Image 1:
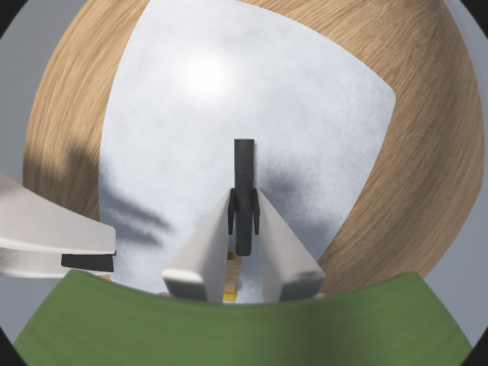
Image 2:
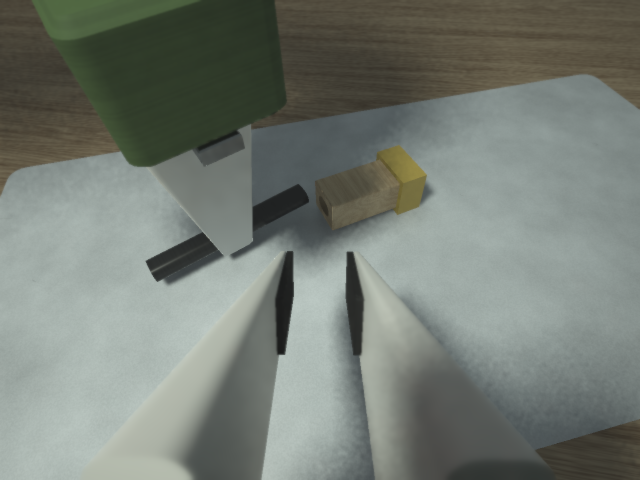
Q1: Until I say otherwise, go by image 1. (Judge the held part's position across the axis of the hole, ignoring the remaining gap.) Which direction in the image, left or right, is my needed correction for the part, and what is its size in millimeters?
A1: Left, 13.1 mm
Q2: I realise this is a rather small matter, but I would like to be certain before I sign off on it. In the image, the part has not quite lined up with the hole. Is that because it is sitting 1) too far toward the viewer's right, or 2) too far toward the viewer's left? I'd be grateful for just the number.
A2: 1
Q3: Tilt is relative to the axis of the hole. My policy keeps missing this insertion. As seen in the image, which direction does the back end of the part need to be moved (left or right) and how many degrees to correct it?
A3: Right, 10 degrees
